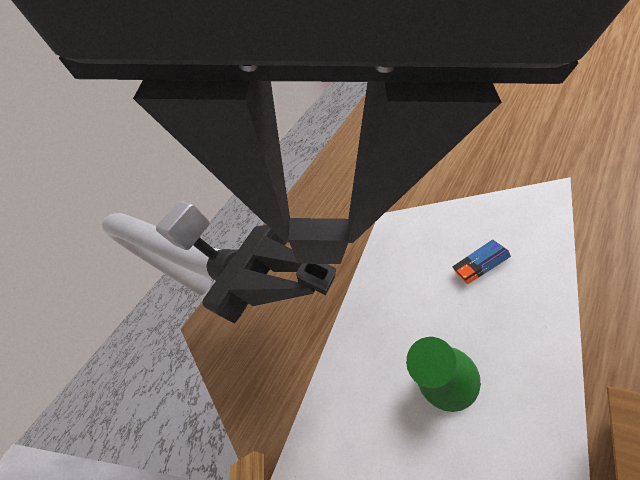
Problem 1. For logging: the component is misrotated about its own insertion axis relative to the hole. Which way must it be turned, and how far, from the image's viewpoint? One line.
clockwise 25.7 degrees

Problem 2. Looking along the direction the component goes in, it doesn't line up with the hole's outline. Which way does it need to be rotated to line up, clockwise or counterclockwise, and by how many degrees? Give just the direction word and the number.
clockwise 25.7

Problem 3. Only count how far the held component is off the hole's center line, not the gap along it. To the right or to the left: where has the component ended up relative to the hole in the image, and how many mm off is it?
To the right, 2.6 mm

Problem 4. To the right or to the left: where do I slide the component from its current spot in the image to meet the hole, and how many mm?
To the left, 2.6 mm

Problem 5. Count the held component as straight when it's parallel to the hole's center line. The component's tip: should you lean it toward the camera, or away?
toward

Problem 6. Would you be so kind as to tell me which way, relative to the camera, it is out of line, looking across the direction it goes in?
Away from the camera

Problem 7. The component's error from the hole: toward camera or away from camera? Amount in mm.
Away from camera, 4.5 mm.

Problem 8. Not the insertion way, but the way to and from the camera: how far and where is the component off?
4.5 mm too far from the camera
